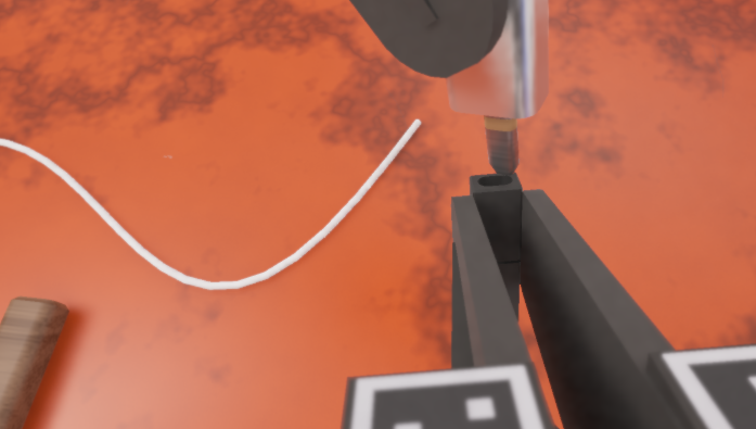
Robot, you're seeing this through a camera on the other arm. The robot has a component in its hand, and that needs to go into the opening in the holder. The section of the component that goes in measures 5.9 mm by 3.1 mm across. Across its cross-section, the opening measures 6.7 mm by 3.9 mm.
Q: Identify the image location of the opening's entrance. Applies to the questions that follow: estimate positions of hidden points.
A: x=495, y=180
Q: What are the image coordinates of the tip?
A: x=504, y=171
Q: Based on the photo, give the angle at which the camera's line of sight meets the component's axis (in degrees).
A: 51 degrees
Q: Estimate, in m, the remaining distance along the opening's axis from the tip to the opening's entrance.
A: 0.002 m
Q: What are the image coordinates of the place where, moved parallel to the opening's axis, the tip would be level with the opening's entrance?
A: x=504, y=179
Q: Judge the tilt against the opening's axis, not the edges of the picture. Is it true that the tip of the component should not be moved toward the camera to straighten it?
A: No
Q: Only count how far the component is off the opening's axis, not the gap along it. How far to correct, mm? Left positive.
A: 2 mm
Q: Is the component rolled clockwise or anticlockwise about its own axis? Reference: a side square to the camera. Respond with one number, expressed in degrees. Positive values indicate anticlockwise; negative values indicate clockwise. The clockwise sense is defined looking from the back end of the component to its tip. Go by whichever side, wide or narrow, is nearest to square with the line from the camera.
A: -23
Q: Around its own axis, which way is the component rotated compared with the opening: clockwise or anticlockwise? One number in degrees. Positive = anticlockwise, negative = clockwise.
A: -30
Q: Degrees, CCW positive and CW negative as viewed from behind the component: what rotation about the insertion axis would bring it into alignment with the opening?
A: 30°
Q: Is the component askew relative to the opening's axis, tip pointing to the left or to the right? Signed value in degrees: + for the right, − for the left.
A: 4
